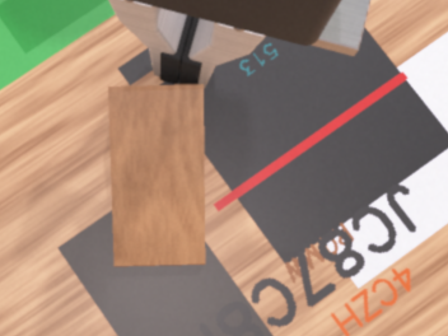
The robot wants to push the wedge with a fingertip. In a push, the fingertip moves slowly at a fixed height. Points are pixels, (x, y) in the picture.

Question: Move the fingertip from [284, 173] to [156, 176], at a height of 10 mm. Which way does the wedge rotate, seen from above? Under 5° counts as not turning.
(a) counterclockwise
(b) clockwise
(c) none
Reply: b
